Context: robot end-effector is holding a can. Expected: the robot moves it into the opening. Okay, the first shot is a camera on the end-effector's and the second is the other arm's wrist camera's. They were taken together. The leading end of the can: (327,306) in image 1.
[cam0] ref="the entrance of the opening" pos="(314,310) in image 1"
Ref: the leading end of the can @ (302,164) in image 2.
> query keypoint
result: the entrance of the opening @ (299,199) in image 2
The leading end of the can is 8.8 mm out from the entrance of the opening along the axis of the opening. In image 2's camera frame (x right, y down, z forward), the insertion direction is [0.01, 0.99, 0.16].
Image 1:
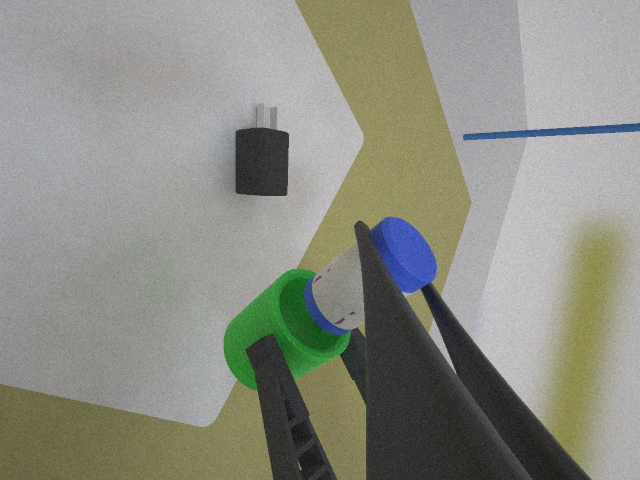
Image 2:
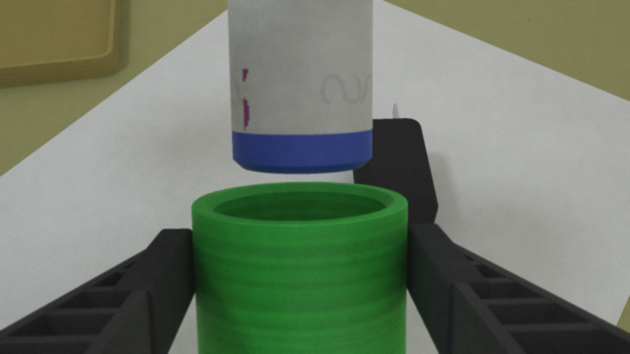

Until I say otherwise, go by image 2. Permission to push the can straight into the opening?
Yes. It's lined up and straight, so slide it straight in.
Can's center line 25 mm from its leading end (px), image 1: (360,283)
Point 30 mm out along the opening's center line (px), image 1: (351,283)
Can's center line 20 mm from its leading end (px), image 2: (301,80)
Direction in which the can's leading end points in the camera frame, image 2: [0.01, 0.99, 0.16]
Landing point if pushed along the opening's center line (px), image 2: (303,200)
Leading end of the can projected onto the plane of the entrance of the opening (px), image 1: (317,313)
